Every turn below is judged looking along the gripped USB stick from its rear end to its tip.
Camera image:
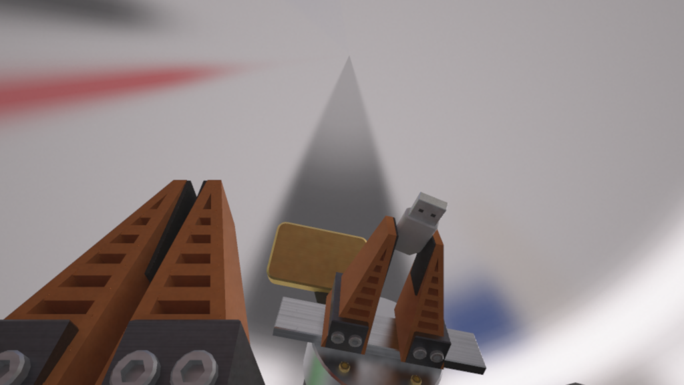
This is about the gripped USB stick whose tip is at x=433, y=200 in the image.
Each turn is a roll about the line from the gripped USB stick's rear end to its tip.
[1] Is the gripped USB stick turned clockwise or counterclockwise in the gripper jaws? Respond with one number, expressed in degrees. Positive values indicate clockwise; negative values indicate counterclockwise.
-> -11
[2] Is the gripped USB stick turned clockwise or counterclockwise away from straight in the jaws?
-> counterclockwise
